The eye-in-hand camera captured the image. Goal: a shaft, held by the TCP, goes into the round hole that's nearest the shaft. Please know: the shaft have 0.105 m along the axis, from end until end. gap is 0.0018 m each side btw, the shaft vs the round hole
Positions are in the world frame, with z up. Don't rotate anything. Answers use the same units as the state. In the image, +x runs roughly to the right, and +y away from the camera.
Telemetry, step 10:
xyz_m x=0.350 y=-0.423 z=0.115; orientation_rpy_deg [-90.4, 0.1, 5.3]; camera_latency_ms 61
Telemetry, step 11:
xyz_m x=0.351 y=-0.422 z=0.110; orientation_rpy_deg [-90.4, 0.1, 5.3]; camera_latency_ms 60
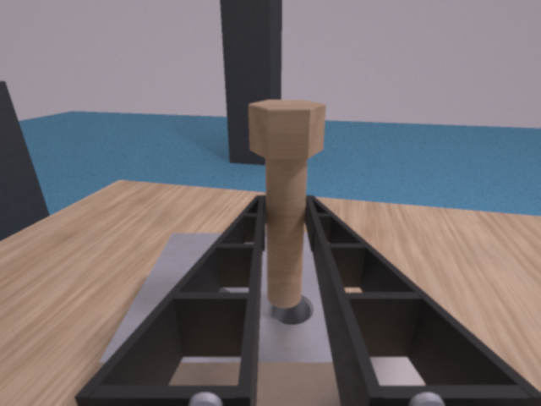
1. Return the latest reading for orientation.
[-90.4, 0.1, 5.3]
